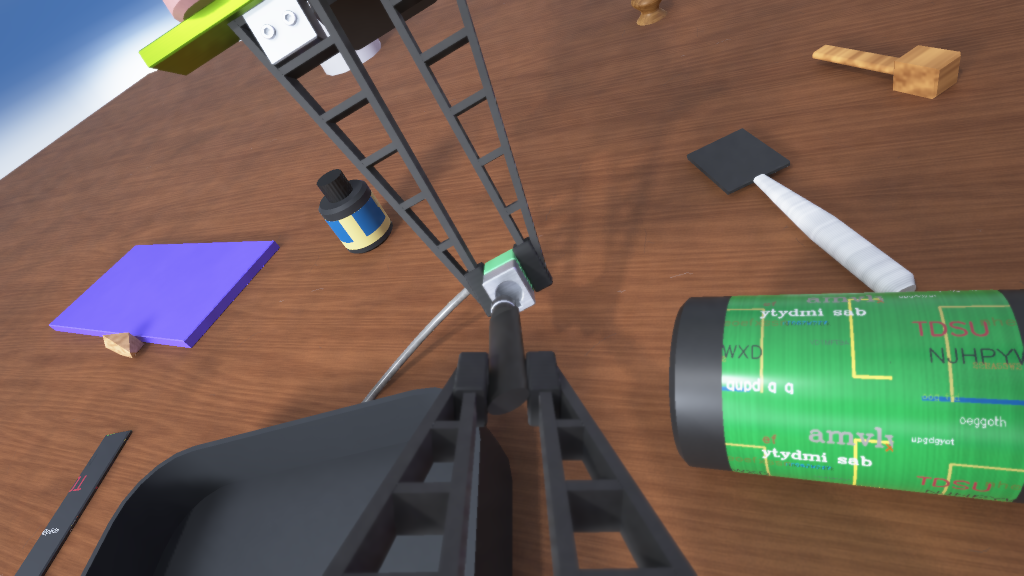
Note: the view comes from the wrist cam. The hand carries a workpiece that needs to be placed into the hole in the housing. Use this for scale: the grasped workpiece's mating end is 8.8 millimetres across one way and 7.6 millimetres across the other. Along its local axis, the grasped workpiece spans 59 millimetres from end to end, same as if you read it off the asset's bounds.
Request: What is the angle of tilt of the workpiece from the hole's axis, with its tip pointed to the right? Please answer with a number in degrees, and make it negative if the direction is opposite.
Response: -1
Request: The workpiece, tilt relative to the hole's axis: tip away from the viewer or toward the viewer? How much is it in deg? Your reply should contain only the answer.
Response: 2° away
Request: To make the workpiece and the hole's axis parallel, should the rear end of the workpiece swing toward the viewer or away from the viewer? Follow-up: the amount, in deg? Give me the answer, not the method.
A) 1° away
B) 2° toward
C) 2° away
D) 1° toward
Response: C
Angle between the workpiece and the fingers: 2°
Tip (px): (503, 306)
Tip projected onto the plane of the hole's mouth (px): (503, 293)
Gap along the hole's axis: 11 mm
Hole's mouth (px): (509, 294)
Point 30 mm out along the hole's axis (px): (510, 331)
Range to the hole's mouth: 18.5 cm
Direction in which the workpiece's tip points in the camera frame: [-0.04, -0.32, 0.95]
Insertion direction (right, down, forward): [-0.03, -0.35, 0.94]
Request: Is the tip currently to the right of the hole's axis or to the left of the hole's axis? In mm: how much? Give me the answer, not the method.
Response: 2 mm left
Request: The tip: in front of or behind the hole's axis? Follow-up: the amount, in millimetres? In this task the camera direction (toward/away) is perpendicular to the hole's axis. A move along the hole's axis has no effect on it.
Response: 0 mm
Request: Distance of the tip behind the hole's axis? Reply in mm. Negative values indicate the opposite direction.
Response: 0
